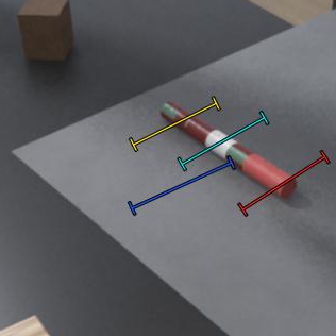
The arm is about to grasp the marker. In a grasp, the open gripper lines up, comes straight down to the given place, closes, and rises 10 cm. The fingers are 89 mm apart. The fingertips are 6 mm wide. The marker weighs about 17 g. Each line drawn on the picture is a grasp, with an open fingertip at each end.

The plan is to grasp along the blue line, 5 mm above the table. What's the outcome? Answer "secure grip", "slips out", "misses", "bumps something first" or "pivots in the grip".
bumps something first
